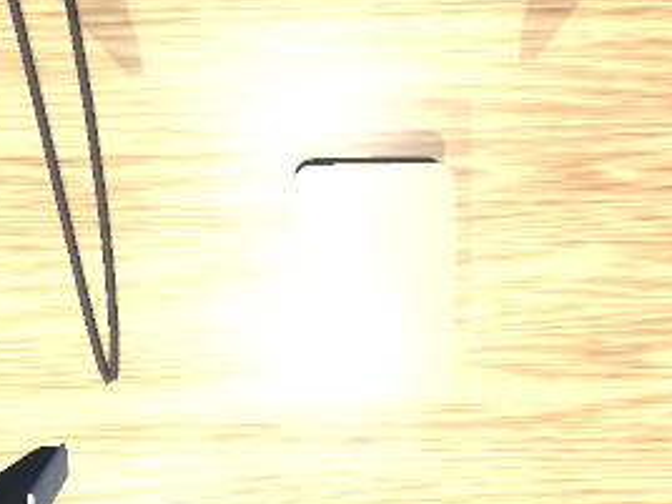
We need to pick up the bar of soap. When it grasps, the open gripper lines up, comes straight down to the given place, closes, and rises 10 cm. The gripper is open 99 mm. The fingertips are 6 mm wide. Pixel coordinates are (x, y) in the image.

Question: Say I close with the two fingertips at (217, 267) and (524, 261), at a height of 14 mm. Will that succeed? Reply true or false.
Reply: true
